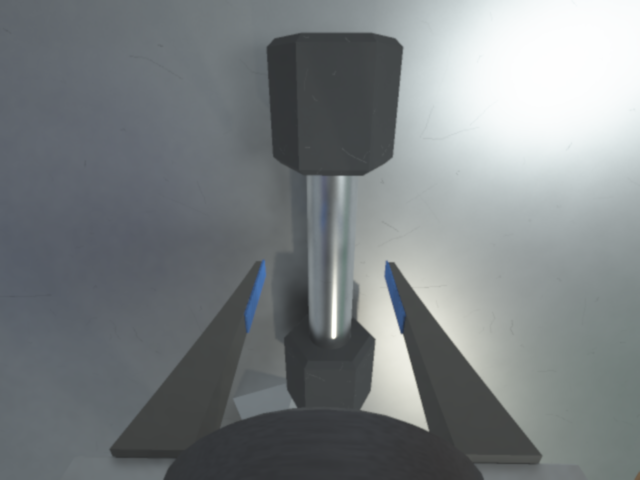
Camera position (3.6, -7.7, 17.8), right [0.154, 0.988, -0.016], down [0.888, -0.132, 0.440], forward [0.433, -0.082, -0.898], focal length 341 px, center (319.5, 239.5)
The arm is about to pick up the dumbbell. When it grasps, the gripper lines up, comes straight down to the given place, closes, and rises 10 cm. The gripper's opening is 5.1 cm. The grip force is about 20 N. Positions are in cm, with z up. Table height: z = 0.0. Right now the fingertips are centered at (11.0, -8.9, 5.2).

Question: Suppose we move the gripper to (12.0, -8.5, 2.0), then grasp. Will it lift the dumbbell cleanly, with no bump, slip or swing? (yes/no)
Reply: yes

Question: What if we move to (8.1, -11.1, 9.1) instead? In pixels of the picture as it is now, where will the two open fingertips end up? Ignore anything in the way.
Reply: (148, 260) and (320, 261)

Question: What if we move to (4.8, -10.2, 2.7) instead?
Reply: (212, 115) and (334, 115)

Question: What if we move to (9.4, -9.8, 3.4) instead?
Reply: (244, 220) and (356, 220)

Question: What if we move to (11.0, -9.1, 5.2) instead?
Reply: (259, 268) and (378, 269)

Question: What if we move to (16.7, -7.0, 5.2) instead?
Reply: (329, 362) and (432, 363)

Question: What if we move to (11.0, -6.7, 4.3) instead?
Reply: (315, 251) and (430, 251)

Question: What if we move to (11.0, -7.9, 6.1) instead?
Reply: (286, 274) and (413, 275)

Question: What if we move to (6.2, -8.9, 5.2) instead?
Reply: (236, 157) and (375, 158)
